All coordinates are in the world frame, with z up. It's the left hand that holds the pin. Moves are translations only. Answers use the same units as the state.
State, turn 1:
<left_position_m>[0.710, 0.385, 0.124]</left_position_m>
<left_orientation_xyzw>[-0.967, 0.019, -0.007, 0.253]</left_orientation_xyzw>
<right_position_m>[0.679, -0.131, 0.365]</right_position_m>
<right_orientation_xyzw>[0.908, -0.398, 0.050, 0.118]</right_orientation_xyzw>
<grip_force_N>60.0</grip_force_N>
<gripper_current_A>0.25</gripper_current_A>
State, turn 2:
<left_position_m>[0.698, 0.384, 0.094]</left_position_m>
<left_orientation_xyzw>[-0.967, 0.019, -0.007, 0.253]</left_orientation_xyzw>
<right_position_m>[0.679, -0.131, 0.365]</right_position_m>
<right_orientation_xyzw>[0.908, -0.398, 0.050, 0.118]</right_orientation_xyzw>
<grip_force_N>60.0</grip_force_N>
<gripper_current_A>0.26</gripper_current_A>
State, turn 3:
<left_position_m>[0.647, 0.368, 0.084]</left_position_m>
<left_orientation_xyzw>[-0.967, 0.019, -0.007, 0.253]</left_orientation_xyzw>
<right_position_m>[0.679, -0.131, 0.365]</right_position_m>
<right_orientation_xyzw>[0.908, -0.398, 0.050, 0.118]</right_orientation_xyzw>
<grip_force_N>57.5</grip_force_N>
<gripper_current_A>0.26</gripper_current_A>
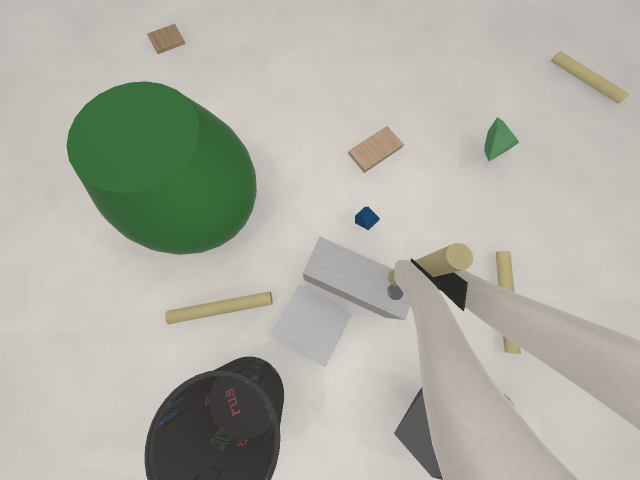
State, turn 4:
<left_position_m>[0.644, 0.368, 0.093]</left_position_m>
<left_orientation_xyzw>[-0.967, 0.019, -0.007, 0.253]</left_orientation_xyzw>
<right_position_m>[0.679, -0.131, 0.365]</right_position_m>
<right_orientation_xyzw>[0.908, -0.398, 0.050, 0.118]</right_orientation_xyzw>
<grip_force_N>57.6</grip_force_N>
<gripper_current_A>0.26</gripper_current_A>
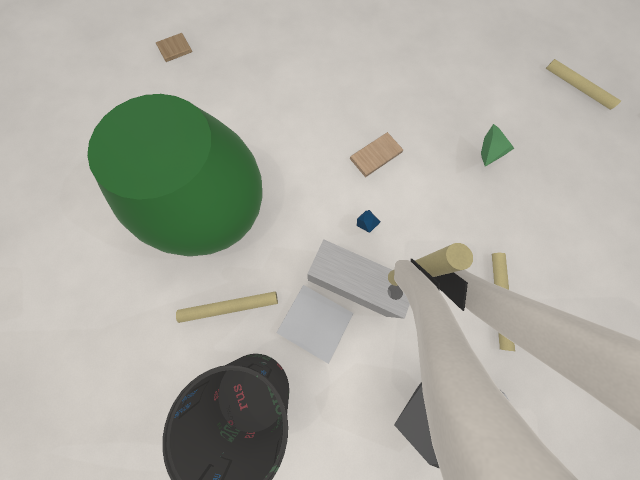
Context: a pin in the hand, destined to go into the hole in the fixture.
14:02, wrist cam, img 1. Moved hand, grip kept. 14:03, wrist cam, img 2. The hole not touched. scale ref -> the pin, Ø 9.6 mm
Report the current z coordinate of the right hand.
0.365

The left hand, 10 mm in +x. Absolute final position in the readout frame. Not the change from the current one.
[0.654, 0.368, 0.093]

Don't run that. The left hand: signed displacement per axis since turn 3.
[-0.003, 0.000, 0.009]
